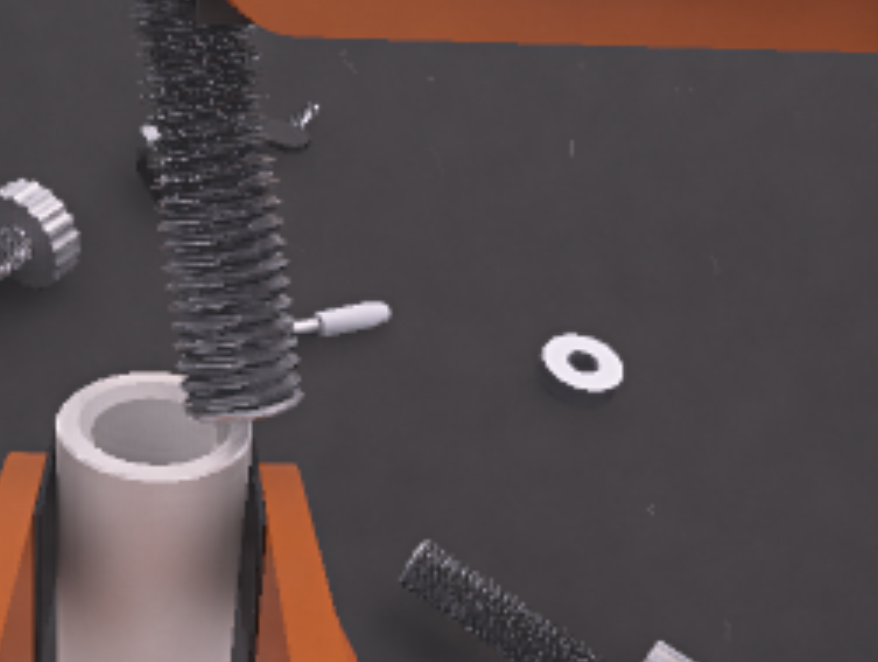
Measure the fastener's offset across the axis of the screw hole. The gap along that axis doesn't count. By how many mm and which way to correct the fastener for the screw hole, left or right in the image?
11 mm left

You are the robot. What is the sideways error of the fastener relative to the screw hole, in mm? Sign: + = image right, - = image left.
+11 mm

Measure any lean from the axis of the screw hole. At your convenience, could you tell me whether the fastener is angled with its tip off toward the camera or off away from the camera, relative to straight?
Toward

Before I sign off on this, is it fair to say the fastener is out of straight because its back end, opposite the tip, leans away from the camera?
Yes

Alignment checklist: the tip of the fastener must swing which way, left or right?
left

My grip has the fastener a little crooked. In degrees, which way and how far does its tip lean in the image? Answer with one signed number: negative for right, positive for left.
-11°

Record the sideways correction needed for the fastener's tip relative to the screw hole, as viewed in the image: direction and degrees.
Left, 11°
